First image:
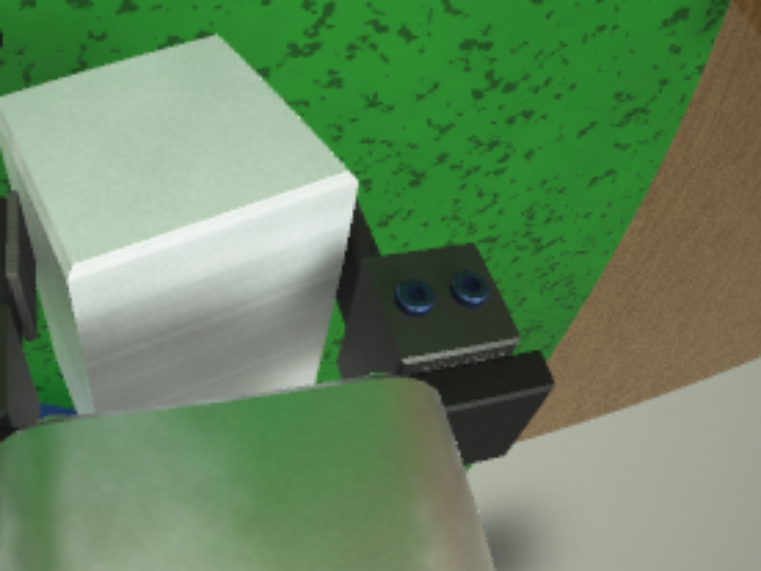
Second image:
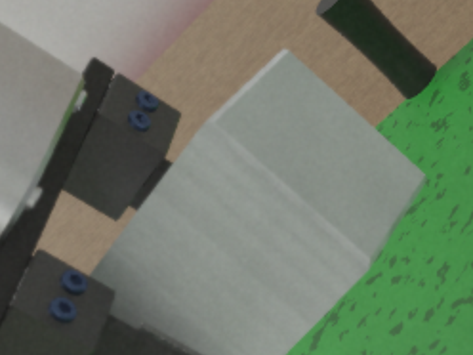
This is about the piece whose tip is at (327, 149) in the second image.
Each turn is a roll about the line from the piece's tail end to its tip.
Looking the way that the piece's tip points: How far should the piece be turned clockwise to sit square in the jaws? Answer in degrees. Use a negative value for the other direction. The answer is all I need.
16

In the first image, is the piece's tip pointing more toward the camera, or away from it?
Away

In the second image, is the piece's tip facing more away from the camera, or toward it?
Toward

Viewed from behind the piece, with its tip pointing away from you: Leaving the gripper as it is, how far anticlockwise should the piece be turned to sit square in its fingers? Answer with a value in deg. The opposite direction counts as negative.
-16

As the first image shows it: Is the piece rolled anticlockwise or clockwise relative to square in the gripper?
Anticlockwise
